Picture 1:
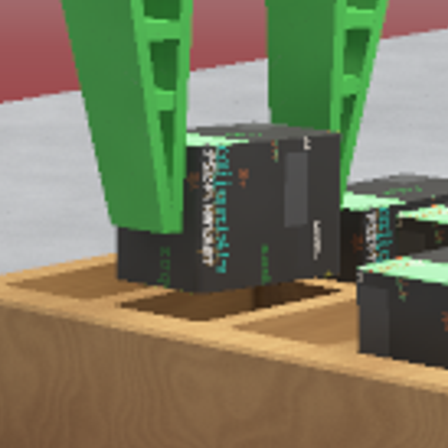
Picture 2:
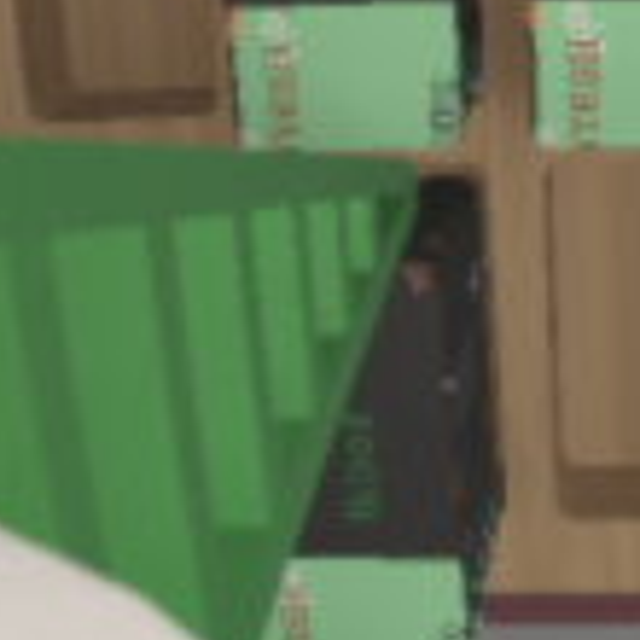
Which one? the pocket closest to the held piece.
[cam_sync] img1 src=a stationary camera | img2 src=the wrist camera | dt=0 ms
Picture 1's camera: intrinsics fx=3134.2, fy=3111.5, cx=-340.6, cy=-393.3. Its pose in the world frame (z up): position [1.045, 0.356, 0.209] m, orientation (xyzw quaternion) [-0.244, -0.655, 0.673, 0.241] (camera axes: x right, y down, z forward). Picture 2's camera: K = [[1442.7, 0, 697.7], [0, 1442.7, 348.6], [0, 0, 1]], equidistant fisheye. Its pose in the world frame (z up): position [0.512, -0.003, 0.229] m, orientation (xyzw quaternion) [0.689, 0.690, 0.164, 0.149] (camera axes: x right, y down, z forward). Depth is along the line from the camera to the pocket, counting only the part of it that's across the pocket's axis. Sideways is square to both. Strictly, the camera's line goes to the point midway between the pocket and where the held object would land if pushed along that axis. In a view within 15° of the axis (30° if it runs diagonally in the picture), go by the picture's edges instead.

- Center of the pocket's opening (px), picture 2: (396, 351)
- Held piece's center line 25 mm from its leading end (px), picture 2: (342, 478)
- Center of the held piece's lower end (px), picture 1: (228, 276)
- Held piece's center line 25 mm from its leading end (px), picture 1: (229, 144)
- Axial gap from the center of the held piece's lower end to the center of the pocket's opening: 4.0 mm
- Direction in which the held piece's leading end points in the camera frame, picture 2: [-0.02, -0.39, 0.92]
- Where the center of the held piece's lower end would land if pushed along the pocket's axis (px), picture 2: (396, 351)
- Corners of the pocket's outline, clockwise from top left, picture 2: (277, 165), (487, 161), (508, 520), (320, 518)
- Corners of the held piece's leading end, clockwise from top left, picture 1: (110, 278), (255, 259), (344, 274), (199, 294)
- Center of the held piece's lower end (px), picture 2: (389, 367)
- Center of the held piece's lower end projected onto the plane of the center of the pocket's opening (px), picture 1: (229, 297)

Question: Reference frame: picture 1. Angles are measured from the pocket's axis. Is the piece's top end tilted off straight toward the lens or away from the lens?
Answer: Away from the lens, 2 degrees.

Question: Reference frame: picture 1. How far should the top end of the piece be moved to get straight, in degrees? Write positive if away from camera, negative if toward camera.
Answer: -2°
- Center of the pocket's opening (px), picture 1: (229, 297)

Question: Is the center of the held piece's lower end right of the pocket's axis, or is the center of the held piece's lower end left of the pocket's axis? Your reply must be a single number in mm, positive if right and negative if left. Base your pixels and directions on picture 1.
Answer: 0.0

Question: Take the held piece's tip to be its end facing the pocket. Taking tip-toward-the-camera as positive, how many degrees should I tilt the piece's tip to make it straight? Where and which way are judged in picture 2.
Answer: 2 degrees

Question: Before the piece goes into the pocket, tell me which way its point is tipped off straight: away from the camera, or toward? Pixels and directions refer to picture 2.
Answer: Away
